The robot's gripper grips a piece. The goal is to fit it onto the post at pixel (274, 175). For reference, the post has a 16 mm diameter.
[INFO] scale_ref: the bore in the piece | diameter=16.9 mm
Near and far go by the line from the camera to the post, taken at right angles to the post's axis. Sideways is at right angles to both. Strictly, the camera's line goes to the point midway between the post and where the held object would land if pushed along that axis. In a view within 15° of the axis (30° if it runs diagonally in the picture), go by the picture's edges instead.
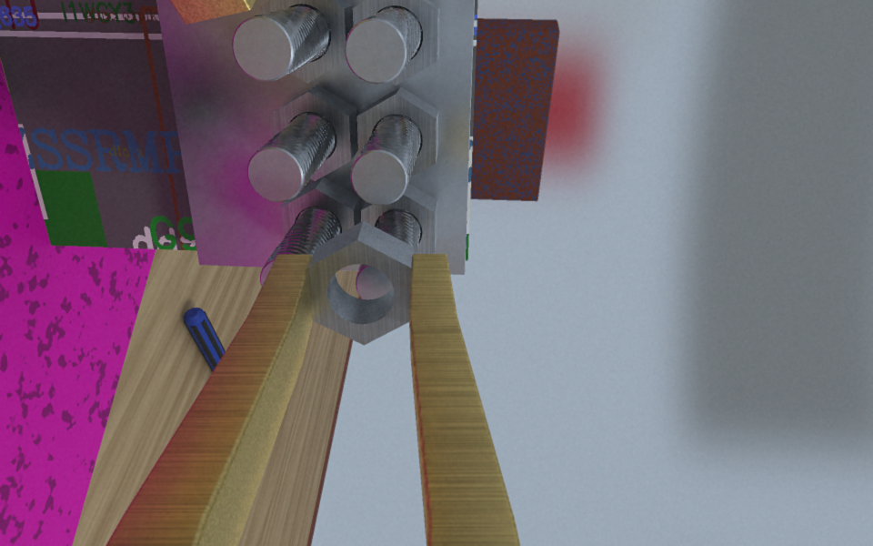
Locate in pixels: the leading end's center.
[366, 271]
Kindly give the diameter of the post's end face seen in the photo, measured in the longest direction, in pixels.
56 px
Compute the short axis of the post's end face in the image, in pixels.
49 px
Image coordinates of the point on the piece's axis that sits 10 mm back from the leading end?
[362, 288]
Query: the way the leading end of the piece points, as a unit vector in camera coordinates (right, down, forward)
[0.00, -0.42, 0.91]
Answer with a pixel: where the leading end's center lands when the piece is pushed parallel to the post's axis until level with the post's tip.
[371, 257]
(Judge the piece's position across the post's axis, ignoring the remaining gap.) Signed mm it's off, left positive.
-34 mm
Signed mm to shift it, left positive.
34 mm
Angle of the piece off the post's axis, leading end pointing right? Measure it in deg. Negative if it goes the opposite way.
-3
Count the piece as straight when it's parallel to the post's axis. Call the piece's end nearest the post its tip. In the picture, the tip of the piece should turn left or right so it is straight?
right
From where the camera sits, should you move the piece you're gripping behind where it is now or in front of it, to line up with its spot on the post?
In front
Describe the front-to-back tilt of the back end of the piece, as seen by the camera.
Leaning toward the camera
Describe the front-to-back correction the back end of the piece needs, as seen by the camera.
Leaning away from the camera
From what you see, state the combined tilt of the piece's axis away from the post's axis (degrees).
3 degrees
